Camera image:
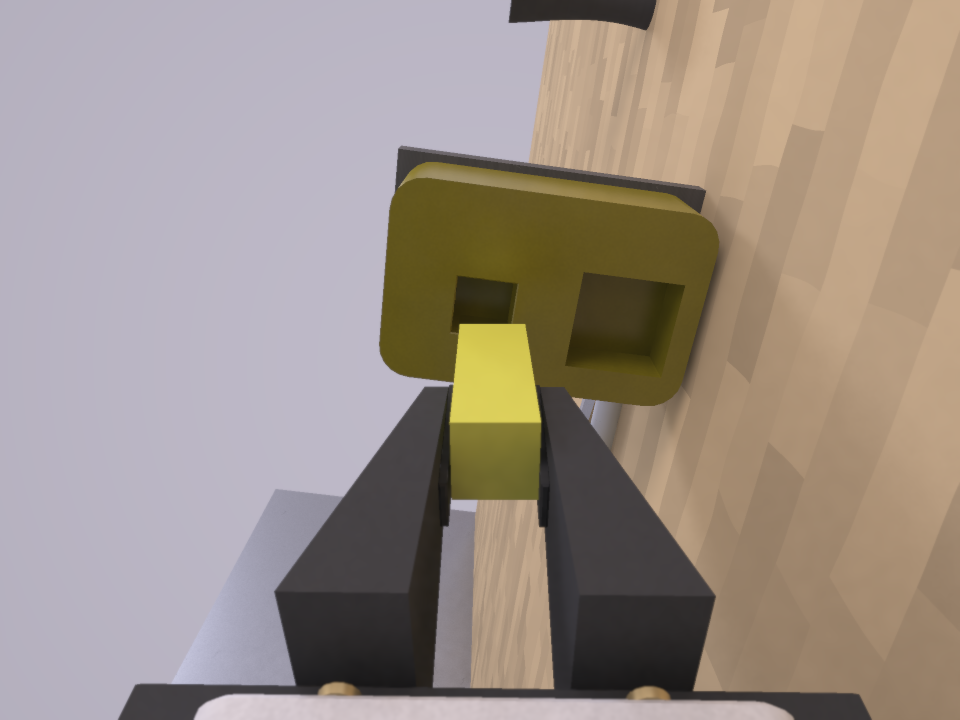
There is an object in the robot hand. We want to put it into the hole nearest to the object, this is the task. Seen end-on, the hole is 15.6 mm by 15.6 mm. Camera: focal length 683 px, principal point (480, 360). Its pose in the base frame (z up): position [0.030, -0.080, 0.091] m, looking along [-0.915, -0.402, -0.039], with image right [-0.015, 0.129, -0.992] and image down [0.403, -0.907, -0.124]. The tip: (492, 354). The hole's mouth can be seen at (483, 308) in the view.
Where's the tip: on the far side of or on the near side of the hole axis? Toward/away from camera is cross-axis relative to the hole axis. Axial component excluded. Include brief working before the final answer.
Tip at (492, 354), hole at (483, 308)
Gap along the axis ≈ 20.7 mm
Pushed straight in, it lands at (492, 323)
Its miss has a component of 14.3 px to the far side
Scale that way ≈ 3.57 px/mm
Offset = 14.3 / 3.57 = 4.0 mm
Final answer: far side
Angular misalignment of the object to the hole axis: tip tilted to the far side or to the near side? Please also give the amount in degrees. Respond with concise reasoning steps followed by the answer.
Tip at (492, 354)
30 mm back along its center line: (493, 411)
If it were straight, that would be at (492, 414)
The difference has a component of 3.1 px to the near side
At about 4.5 px/mm, that's 3.1 / 4.5 = 0.7 mm
Its back end leans asin(0.7 / 30) = 1° that way, so its tip points to the far side
Final answer: far side, 1 degree
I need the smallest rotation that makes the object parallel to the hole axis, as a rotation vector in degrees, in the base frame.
[0, 0, -1]
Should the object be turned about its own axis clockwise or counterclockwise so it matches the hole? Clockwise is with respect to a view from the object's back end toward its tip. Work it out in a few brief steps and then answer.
Across its tip, its midline runs from (460, 354) to (524, 354)
Matched to the hole, that would run from (460, 350) to (524, 358)
So it's rolled about 8° counterclockwise
Final answer: clockwise
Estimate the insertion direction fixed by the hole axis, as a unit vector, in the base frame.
[-1.00, 0.00, 0.00]
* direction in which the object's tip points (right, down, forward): [0.01, -0.38, 0.92]
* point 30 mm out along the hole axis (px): (482, 354)
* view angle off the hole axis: 20 degrees
